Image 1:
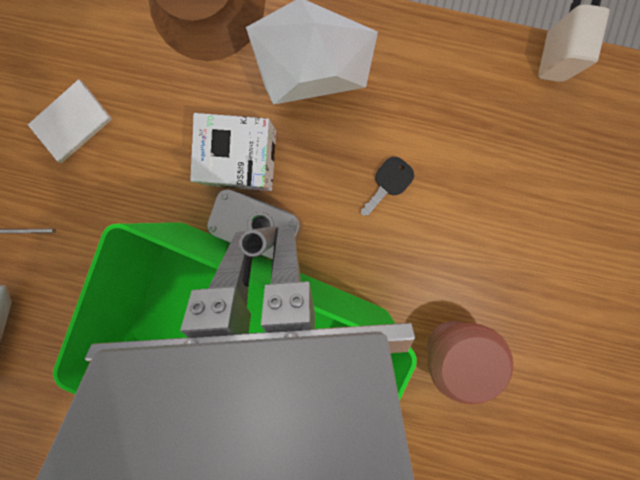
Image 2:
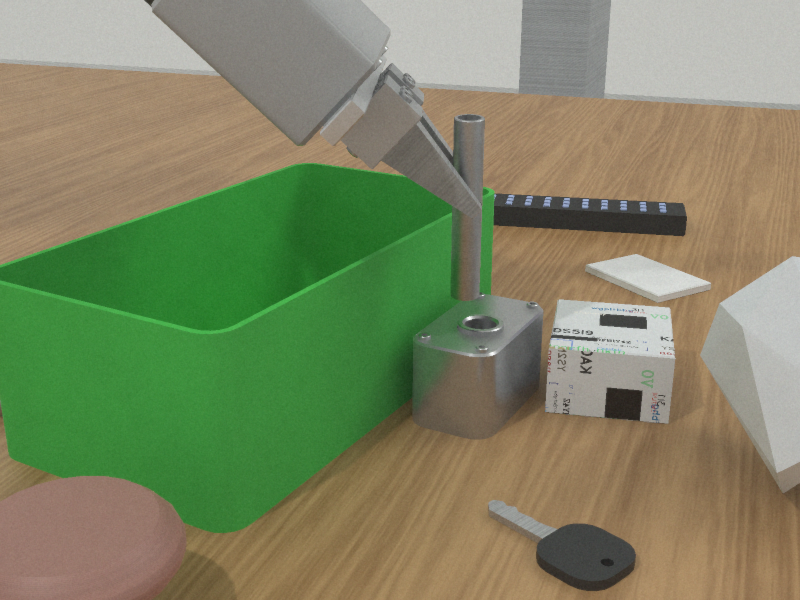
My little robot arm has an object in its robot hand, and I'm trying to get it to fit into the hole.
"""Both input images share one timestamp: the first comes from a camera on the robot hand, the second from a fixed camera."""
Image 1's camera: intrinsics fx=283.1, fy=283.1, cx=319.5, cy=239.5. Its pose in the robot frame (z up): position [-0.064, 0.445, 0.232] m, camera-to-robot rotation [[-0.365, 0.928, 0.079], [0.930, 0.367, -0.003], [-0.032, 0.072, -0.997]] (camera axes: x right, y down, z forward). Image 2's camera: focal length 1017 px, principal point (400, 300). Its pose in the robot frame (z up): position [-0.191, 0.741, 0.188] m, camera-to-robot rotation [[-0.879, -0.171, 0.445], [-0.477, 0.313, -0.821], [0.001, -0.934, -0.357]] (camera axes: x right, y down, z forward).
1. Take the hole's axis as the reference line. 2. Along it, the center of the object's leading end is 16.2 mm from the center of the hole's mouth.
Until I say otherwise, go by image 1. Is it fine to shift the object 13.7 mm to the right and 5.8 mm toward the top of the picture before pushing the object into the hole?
Not yet. That move goes the wrong way. Tilt the object's back end 3° to the left, pivoting on its leading end. Shift the object 13.7 mm to the left and 5.8 mm toward the top of the picture. Then push it straight in.
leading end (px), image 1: (275, 234)
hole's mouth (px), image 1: (260, 225)
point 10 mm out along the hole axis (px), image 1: (256, 225)
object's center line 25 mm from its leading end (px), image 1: (269, 237)
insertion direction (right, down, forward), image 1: [0.03, -0.07, 1.00]
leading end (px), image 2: (464, 295)
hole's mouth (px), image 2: (480, 322)
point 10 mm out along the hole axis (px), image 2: (481, 298)
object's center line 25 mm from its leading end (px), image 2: (466, 232)
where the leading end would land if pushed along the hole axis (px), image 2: (463, 335)
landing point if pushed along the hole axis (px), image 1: (279, 233)
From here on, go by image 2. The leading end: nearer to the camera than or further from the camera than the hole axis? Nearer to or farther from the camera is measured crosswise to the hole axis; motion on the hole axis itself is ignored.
nearer
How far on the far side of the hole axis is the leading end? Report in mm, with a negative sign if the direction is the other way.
-13.4
